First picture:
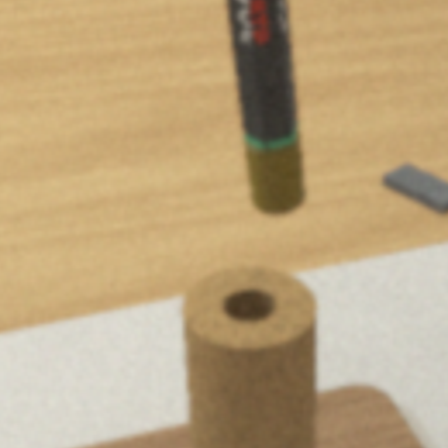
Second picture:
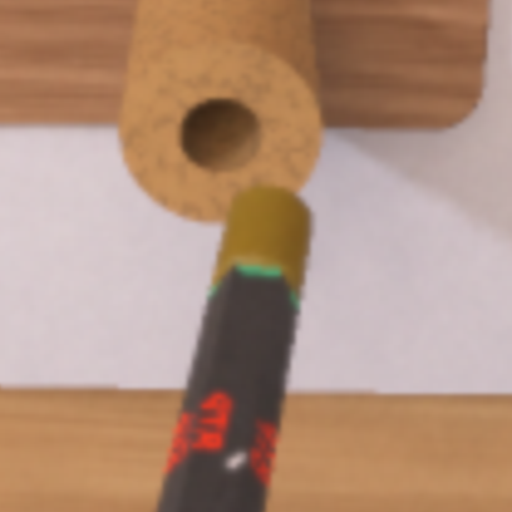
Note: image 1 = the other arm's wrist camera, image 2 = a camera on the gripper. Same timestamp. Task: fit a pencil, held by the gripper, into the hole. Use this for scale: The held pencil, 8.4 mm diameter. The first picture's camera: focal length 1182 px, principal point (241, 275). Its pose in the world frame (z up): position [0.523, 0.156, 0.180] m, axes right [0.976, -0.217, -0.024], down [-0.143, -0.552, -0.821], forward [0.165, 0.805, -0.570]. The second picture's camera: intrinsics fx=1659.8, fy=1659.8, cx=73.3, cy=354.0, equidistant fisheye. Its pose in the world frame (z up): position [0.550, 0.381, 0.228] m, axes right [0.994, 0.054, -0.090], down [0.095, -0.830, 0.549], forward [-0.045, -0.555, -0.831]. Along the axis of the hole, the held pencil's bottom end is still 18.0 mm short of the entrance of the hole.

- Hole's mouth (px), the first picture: (249, 305)
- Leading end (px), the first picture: (279, 202)
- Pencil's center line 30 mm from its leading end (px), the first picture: (260, 30)
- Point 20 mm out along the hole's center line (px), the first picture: (246, 197)
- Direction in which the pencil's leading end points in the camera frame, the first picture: [0.10, 0.72, 0.69]
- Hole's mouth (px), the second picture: (220, 135)
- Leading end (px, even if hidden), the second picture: (271, 215)
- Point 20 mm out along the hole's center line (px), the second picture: (217, 226)
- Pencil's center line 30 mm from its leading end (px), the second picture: (228, 424)
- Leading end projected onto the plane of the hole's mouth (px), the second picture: (269, 134)
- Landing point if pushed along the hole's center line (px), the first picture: (279, 298)
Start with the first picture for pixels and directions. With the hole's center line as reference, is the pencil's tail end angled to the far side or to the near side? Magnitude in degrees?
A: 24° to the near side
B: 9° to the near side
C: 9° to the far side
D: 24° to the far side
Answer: B
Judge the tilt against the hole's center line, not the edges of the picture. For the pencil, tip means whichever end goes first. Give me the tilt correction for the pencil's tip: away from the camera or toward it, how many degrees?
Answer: Toward the camera, 9°
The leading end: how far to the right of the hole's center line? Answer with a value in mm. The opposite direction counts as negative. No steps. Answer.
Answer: +5
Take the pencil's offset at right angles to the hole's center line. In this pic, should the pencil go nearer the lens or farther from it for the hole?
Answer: Nearer
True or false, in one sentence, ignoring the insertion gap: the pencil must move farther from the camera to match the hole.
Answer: False, it must not move farther from the camera.
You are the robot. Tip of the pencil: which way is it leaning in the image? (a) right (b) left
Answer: a
